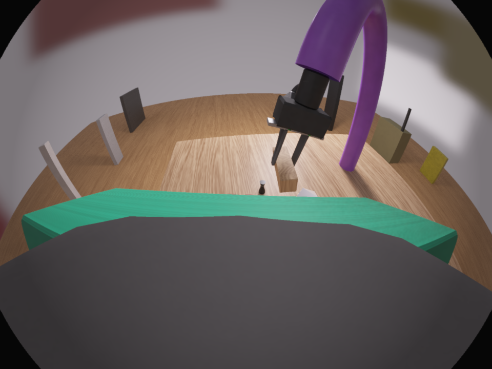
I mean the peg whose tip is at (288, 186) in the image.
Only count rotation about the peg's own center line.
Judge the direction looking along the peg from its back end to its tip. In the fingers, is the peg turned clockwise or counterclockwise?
Clockwise
